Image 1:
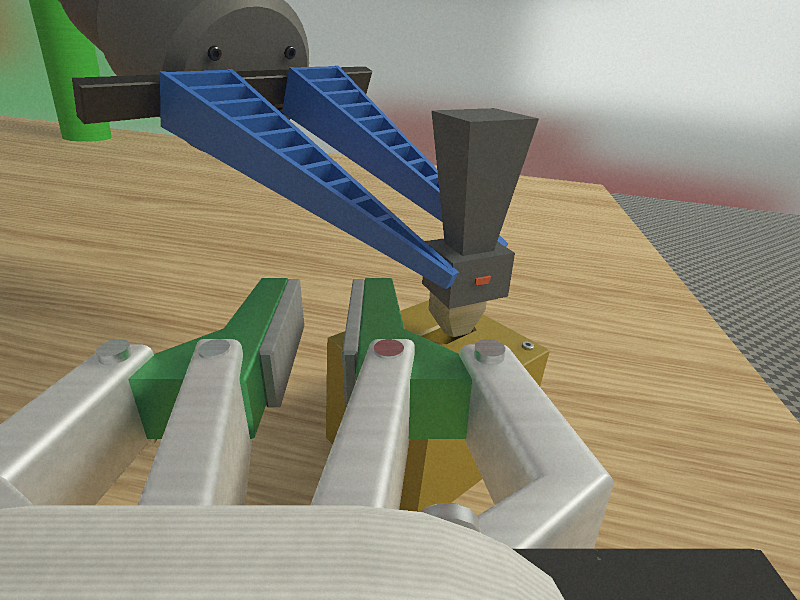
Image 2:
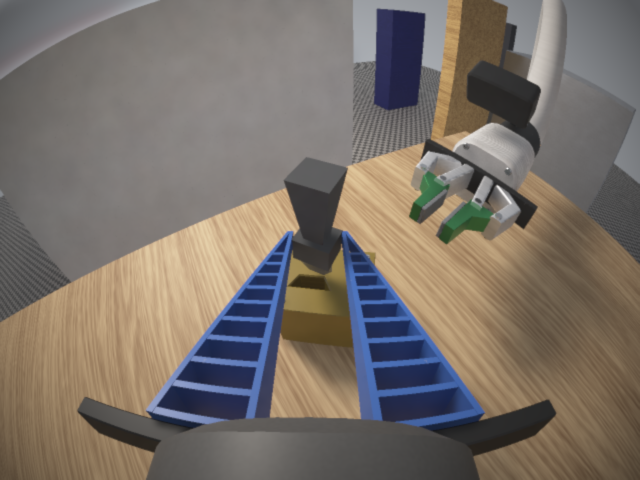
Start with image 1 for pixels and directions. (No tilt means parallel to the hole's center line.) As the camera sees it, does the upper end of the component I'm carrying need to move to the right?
Yes
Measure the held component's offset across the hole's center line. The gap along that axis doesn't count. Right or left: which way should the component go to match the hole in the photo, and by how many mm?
Left, 3 mm
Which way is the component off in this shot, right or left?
It's off to the right.
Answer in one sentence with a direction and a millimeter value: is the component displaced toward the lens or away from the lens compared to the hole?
It is displaced 7 mm toward the lens.
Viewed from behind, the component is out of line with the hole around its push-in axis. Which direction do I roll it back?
Counterclockwise
